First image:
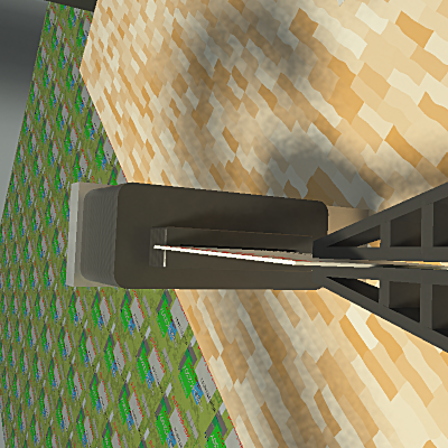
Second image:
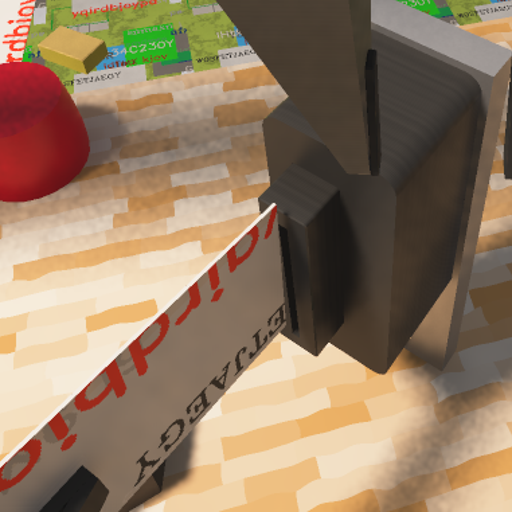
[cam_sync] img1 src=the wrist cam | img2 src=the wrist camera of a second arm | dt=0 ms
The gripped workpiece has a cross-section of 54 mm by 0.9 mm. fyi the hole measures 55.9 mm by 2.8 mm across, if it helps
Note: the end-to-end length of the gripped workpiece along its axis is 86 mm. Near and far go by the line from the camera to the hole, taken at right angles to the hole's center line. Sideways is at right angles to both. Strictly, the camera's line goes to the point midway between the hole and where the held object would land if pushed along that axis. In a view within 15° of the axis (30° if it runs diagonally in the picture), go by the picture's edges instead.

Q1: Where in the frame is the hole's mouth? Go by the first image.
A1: (244, 250)

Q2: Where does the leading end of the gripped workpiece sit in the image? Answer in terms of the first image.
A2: (221, 249)

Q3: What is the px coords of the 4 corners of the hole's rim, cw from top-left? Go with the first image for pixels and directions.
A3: (180, 244), (301, 250), (301, 256), (180, 251)

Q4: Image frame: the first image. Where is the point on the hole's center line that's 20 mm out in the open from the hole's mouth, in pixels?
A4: (274, 252)

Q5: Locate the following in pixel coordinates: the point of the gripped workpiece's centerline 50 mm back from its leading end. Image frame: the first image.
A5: (299, 257)

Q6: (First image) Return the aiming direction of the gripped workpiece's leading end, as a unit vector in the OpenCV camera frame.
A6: [-0.46, -0.01, 0.89]

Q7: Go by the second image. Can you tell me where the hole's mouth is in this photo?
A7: (290, 286)

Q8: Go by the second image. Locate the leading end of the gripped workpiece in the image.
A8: (280, 269)

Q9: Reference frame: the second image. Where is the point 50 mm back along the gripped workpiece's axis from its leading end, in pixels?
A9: (130, 425)

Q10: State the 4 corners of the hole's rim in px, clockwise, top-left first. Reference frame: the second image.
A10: (278, 223), (287, 229), (299, 338), (292, 333)

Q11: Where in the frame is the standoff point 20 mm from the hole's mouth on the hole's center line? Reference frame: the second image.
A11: (241, 343)

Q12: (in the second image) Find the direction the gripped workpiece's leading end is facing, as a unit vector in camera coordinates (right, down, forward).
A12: [0.57, -0.55, 0.61]

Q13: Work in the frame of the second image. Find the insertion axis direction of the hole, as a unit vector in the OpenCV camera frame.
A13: [0.55, -0.59, 0.59]

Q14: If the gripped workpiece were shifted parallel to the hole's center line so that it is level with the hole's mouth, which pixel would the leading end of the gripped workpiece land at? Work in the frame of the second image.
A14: (287, 262)

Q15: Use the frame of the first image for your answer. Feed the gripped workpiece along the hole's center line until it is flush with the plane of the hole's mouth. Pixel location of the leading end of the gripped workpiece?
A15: (217, 249)

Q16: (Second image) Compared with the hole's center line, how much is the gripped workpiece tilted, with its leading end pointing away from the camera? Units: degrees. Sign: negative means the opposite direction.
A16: 1.6

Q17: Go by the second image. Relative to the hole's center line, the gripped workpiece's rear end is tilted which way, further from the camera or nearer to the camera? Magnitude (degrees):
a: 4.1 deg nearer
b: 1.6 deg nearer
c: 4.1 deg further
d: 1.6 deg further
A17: b

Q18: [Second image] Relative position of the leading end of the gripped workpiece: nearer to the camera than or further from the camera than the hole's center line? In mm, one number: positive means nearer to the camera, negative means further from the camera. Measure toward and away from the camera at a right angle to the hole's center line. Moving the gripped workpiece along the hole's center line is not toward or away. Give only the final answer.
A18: 11

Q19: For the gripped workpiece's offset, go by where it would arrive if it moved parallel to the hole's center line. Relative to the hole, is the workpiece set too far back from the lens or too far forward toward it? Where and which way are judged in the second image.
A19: Too far forward toward the lens, 11 mm.

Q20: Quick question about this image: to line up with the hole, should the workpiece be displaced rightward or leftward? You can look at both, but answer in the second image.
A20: It should be displaced rightward.

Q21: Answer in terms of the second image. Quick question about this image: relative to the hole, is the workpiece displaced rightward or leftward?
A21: It's displaced leftward.

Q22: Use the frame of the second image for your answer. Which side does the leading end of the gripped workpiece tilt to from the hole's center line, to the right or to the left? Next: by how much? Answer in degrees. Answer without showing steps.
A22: right, 2.3 deg

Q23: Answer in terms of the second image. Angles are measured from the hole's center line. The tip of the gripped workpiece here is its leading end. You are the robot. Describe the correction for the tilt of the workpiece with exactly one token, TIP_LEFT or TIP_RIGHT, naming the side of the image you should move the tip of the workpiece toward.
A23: TIP_LEFT
